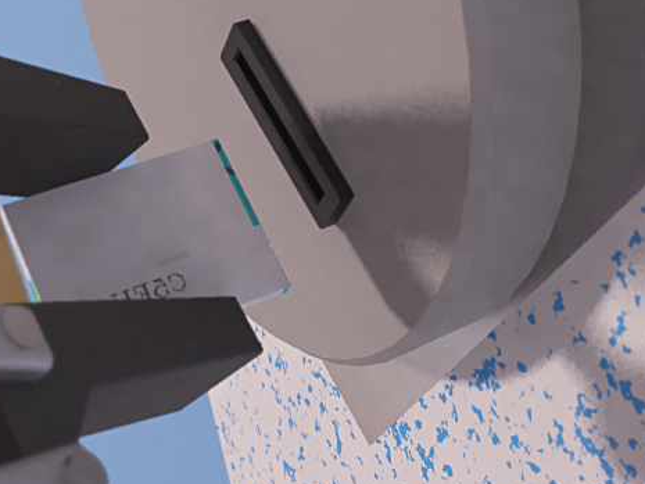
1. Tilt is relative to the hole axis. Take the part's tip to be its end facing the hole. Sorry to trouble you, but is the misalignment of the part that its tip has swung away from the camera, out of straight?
No
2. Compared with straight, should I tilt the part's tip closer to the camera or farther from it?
Farther from the camera.
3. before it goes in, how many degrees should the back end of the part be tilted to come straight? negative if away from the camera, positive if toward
+5°
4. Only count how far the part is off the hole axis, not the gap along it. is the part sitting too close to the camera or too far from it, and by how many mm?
too far from the camera, 1.8 mm
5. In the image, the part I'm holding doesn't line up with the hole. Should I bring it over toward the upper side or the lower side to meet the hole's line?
upper
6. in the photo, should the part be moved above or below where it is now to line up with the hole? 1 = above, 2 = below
1
